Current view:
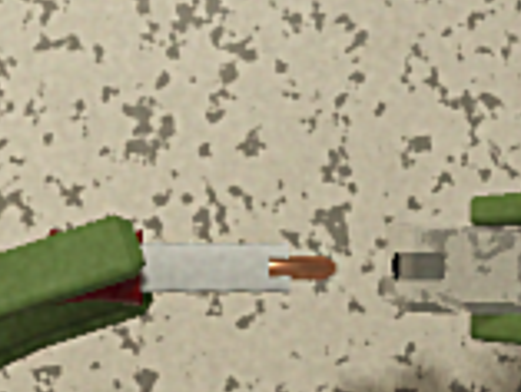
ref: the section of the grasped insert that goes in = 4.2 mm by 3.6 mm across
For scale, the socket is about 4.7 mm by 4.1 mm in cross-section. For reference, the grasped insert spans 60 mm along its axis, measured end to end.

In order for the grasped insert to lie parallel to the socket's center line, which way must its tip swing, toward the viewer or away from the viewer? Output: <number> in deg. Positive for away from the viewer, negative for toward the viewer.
6
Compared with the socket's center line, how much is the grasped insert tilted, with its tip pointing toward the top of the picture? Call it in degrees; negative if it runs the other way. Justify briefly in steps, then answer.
Tip at [336, 268]
20 mm back along its center line: [197, 267]
If it were straight, that would be at [198, 264]
The difference has a component of 2.9 px toward the bottom of the picture
At about 7.04 px/mm, that's 2.9 / 7.04 = 0.4 mm
Its tail end leans asin(0.4 / 20) = 1° that way, so its tip points toward the top of the picture
So: 1
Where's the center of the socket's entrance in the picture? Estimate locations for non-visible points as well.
[396, 266]
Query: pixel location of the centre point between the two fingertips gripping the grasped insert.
[143, 262]
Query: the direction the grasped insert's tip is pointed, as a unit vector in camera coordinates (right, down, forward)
[1.00, 0.00, 0.09]
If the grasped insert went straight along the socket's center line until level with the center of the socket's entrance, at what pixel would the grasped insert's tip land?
[393, 269]
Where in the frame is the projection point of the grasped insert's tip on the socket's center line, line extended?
[338, 264]
